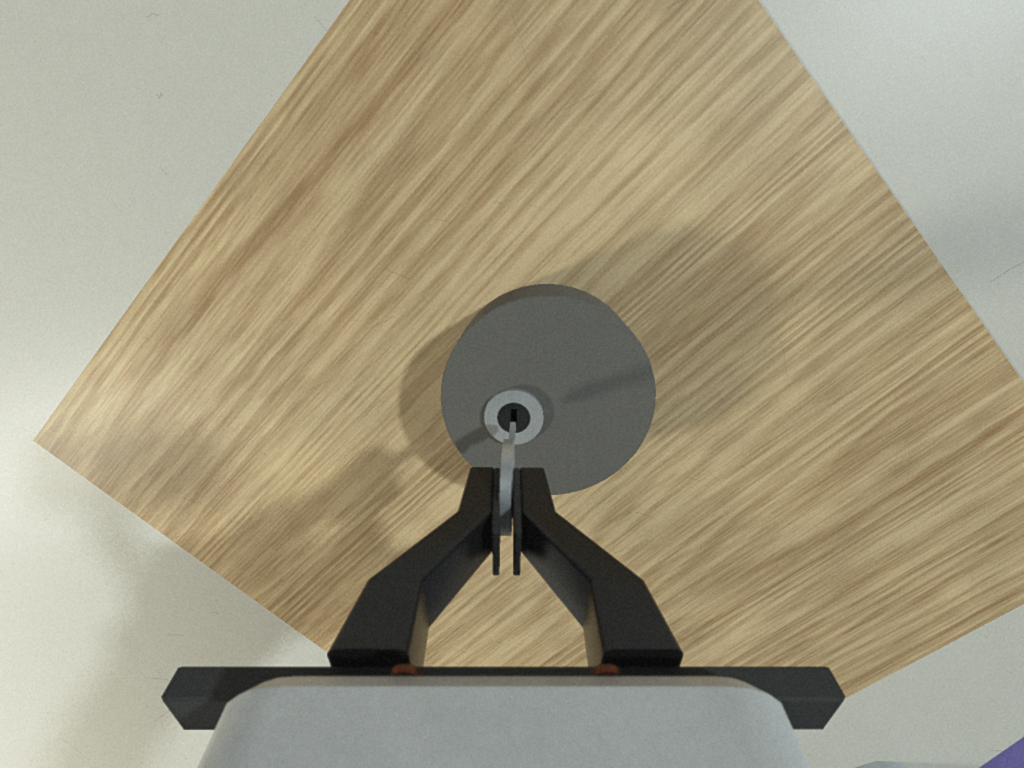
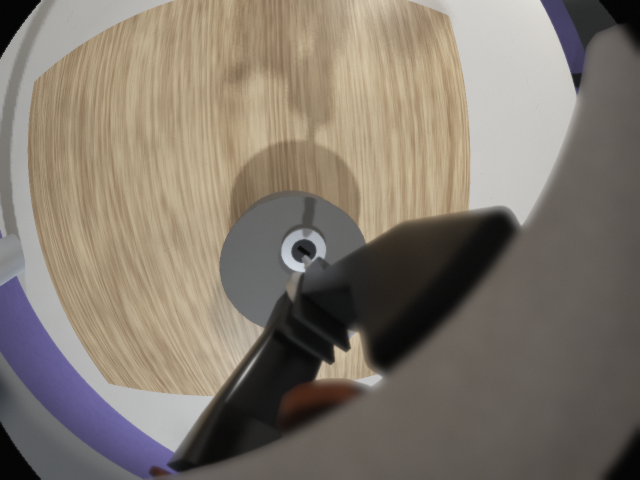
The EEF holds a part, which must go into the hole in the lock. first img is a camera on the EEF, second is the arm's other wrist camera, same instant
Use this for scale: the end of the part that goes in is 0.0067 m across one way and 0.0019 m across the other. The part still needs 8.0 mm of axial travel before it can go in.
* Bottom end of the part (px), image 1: (513, 426)
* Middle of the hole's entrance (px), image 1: (513, 418)
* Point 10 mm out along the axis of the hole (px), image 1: (512, 429)
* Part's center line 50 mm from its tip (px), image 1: (505, 506)
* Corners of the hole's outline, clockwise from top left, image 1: (510, 408), (517, 409), (517, 427), (510, 426)
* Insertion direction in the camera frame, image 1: [0.04, -0.33, 0.94]
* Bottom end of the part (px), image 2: (305, 257)
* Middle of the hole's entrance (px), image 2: (303, 251)
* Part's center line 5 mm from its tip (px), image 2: (307, 261)
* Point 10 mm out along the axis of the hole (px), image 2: (306, 258)
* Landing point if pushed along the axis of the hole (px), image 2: (303, 251)
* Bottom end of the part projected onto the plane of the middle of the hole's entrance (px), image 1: (514, 418)
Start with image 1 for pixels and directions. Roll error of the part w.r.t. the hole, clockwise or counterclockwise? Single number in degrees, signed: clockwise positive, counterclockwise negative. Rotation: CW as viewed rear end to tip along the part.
0
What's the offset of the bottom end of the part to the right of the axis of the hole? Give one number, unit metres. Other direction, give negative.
0.000
